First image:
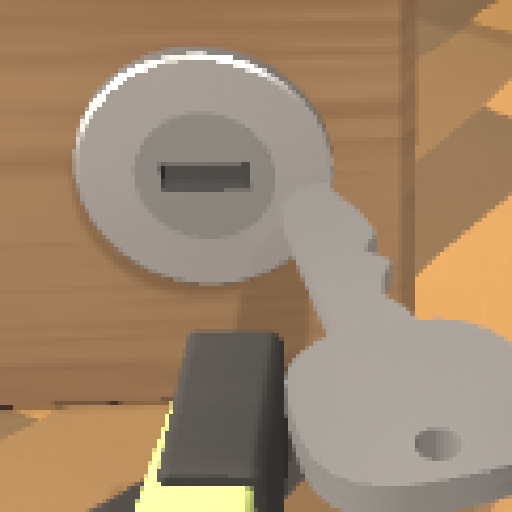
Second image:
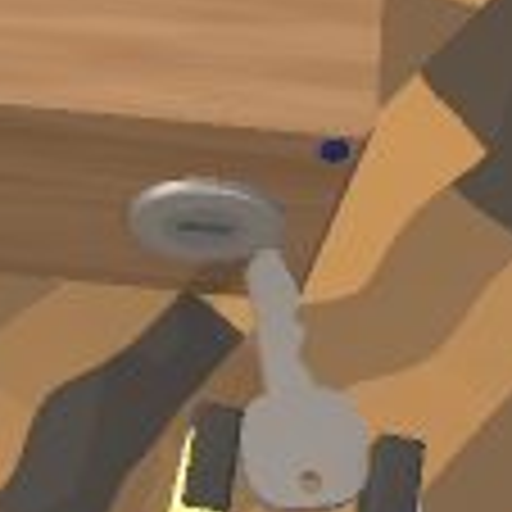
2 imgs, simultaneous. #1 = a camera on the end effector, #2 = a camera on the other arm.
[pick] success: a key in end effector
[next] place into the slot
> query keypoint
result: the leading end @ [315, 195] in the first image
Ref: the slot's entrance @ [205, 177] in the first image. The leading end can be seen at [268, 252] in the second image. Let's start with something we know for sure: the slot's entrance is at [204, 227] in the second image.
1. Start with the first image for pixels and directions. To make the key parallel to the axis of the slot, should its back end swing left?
yes

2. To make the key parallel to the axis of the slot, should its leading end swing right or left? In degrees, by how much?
right, 12 deg

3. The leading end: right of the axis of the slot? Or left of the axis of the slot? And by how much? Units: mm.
right, 11 mm

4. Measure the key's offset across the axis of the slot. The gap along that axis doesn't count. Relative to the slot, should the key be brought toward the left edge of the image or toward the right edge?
It should be brought toward the left edge.

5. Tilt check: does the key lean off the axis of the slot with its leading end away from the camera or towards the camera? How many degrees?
0 deg
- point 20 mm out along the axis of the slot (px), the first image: [196, 283]
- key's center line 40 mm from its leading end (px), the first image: [426, 435]
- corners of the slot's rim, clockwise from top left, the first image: [158, 164], [248, 162], [251, 190], [162, 192]
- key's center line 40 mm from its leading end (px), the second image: [305, 467]
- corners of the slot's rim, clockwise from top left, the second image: [179, 221], [232, 226], [229, 234], [177, 229]
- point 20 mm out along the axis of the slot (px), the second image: [197, 332]
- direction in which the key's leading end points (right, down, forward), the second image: [-0.10, -0.95, 0.28]
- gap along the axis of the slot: 3 mm
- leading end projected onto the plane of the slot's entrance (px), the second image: [269, 235]
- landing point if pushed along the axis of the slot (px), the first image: [314, 180]

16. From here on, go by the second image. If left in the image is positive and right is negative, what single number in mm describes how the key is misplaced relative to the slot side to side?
-11 mm

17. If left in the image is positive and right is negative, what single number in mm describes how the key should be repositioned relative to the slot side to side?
+11 mm
